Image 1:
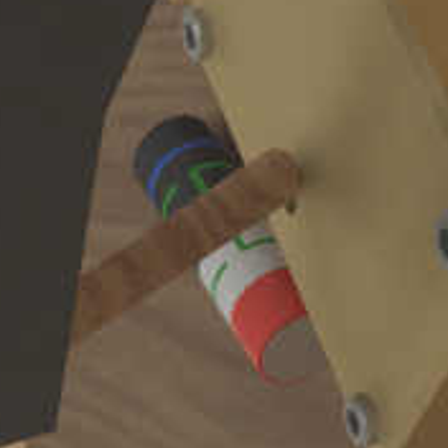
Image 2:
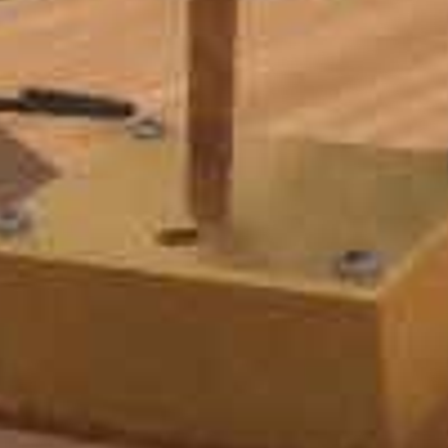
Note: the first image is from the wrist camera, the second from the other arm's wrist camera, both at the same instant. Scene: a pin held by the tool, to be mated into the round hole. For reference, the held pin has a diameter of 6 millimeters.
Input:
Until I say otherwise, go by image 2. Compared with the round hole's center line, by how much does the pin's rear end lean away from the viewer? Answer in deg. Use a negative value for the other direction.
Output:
-16

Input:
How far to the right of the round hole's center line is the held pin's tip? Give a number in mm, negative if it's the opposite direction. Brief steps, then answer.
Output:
Tip at (208, 214), round hole at (180, 235)
Gap along the axis ≈ 0.8 mm
Pushed straight in, it lands at (209, 219)
Its miss has a component of 30.5 px to the right
Scale that way ≈ 7.28 px/mm
Offset = 30.5 / 7.28 = 4.2 mm
So: 4.2

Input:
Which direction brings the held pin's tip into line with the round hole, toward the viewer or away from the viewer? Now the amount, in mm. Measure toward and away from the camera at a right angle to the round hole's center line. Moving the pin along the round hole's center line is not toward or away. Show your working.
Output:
Image 2: tip at (208, 214), round hole at (180, 235)
Image 1: tip at (291, 167), round hole at (284, 187)
Let g be the gap along the axis, d the offset away from image 2's camera, and s the offset to the right in image 2
s ≈ 4.2 mm
In image 2 it looks 2.4 mm out along the axis: 0.92 g + 0.38 d = 2.4
In image 1 it looks -1.8 mm across the axis (down is positive): -0.88 d + 0.48 s = -1.8
Solving: g = 0.8 mm, d = 4.3 mm
So: toward, 4.3 mm

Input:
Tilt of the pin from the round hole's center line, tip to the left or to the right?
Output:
left
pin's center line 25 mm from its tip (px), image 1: (107, 290)
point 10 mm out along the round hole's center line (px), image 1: (203, 209)
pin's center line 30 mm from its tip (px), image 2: (212, 25)
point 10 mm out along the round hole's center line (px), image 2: (170, 166)
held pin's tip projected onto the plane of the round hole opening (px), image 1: (298, 165)

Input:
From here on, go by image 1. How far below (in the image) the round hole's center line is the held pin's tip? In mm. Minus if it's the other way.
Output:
-1.9

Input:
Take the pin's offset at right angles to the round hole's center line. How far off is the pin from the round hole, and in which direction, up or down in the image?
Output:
1.9 mm up
